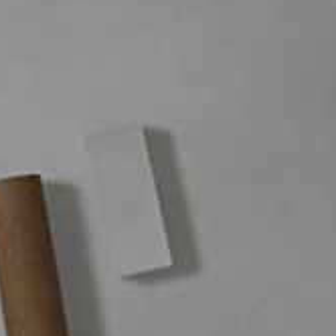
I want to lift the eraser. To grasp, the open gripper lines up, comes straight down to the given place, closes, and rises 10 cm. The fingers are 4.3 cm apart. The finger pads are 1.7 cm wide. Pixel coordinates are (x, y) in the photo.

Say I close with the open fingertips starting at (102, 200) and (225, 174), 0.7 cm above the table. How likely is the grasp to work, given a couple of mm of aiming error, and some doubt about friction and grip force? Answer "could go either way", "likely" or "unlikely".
could go either way
